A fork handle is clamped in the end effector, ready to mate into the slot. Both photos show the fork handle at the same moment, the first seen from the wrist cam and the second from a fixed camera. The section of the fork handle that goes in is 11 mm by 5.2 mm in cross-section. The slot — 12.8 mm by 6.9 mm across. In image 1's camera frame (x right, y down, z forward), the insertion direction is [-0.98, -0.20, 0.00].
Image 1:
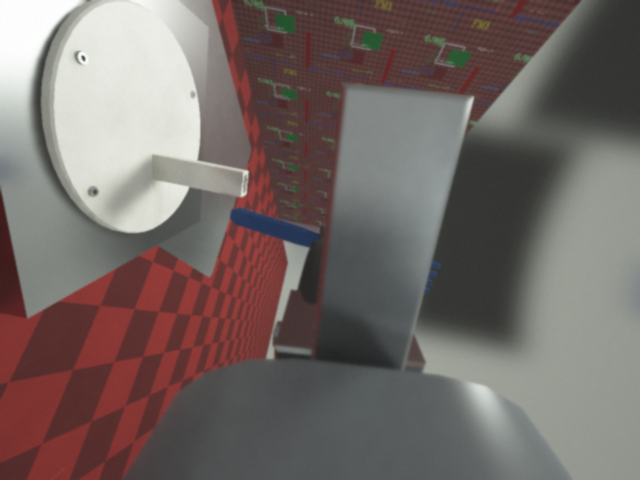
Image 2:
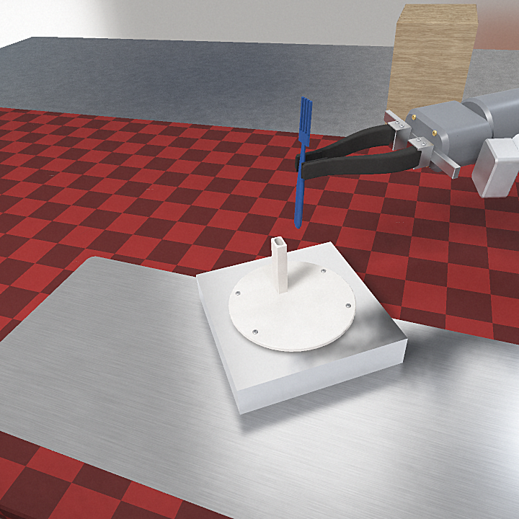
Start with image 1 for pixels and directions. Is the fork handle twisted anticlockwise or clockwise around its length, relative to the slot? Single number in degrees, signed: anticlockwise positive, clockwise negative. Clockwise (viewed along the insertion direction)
1

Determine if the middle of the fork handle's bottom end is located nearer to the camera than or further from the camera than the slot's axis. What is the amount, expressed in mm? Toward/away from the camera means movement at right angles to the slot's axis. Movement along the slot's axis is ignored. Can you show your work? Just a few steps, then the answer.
Image 1: leading end at [231, 214], slot at [244, 184]
Image 2: leading end at [297, 227], slot at [278, 241]
Let g be the gap along the axis, d the offset away from image 1's camera, and s the offset downward in image 1
s ≈ 19.6 mm
In image 1 it looks -4.9 mm out along the axis: 0.96 g + 0.29 d - 0.02 s = -4.9
In image 2 it looks 18.6 mm across the axis (right is positive): -1.0 d - 0.08 s = 18.6
Solving: g = 1.4 mm, d = -20.2 mm
Answer: nearer, 20.2 mm

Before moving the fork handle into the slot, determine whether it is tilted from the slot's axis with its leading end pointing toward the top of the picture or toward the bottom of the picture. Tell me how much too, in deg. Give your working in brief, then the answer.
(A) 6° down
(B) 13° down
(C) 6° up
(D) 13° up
Leading end at [231, 214]
50 mm back along its center line: [312, 240]
If it were straight, that would be at [315, 230]
The difference has a component of 9.1 px toward the bottom of the picture
At about 1.73 px/mm, that's 9.1 / 1.73 = 5.3 mm
Its tail end leans asin(5.3 / 50) = 6° that way, so its leading end points toward the top of the picture
Answer: C

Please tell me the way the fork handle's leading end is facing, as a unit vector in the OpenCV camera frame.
[-0.95, -0.30, 0.07]

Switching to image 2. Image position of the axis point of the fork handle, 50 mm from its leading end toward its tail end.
[301, 178]

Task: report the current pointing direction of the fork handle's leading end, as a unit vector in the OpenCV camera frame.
[-0.02, 0.85, 0.52]

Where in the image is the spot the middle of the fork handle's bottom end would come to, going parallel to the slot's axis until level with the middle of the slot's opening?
[297, 228]

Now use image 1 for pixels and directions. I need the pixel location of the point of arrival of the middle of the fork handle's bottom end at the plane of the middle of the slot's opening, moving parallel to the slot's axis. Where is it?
[229, 213]

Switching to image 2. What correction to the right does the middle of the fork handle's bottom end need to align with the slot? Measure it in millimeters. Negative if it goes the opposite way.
-18.0

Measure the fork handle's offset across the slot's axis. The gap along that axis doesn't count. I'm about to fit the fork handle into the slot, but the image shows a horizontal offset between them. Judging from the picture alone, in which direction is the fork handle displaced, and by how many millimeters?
Right, 18.0 mm.
